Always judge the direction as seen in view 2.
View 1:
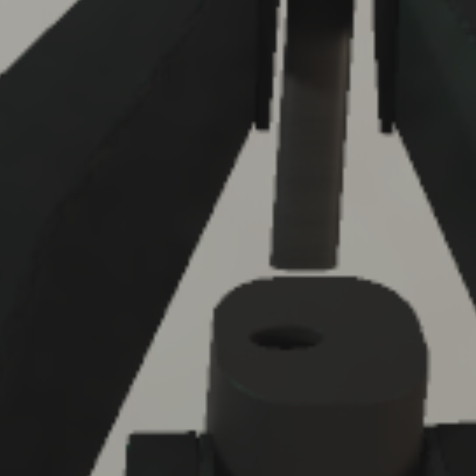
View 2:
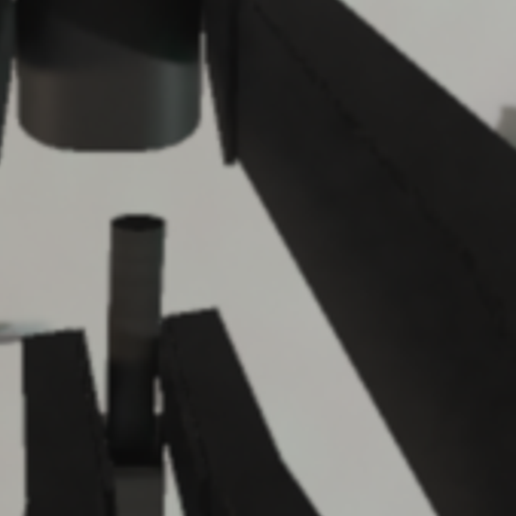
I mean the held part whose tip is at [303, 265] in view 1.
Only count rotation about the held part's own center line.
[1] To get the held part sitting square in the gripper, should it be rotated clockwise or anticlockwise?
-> Anticlockwise
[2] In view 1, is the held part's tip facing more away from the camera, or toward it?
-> Away
